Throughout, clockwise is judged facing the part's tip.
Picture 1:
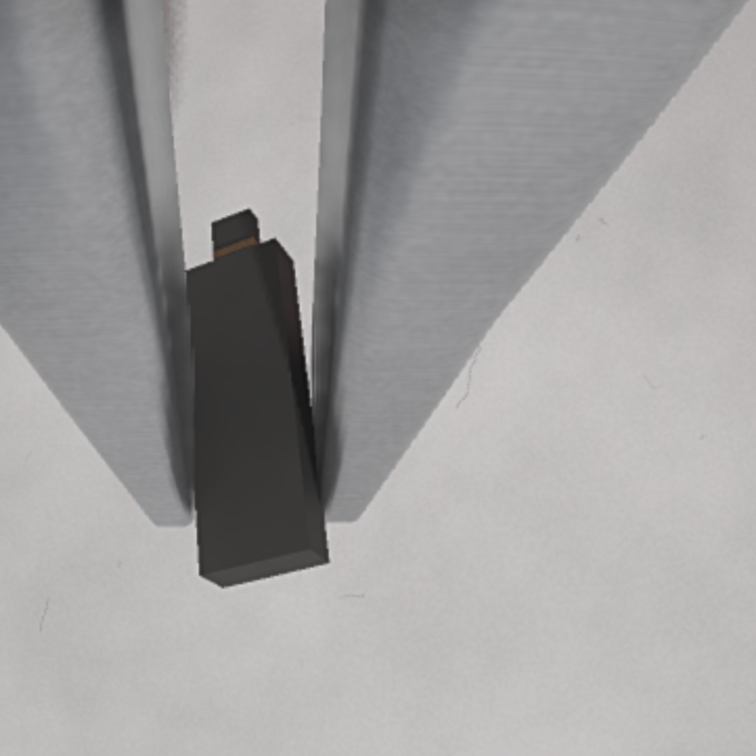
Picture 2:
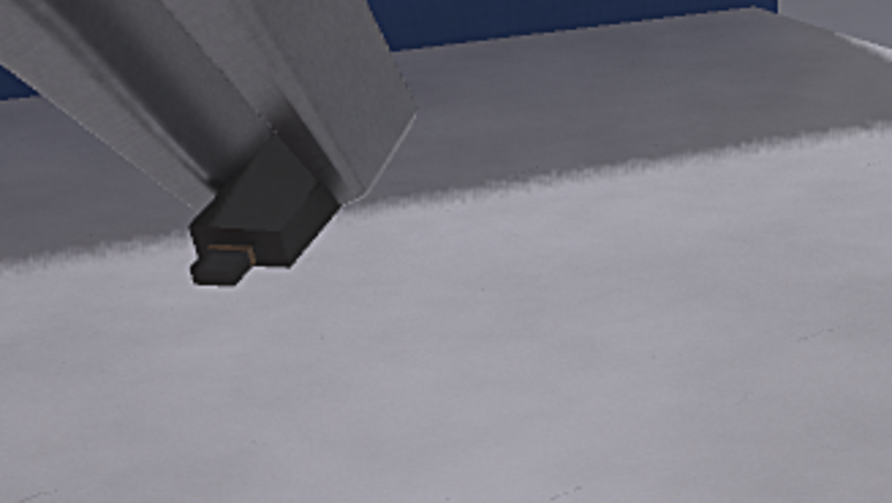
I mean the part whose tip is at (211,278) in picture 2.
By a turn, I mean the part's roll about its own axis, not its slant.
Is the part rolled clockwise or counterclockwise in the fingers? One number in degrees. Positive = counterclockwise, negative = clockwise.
-26
